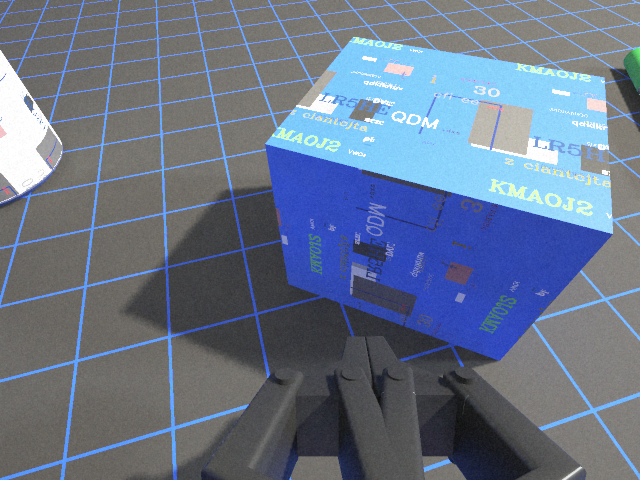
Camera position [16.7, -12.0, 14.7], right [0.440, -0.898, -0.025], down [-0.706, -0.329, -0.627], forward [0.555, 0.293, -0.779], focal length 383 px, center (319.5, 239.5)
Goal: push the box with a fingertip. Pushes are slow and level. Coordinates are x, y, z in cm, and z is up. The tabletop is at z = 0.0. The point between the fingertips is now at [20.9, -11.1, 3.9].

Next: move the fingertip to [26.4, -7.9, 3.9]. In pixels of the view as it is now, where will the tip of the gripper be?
[340, 202]

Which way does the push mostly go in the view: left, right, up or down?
up

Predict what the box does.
It slides, and turns clockwise by about 20° (seen from above).

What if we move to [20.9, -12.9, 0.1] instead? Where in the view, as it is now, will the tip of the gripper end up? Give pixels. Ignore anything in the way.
[405, 424]

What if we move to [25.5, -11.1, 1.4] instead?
[403, 285]

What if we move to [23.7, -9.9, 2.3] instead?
[358, 298]

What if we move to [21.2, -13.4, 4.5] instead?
[452, 381]

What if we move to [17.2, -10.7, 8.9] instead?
[255, 449]

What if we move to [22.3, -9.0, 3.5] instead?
[319, 300]

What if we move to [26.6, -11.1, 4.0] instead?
[422, 225]
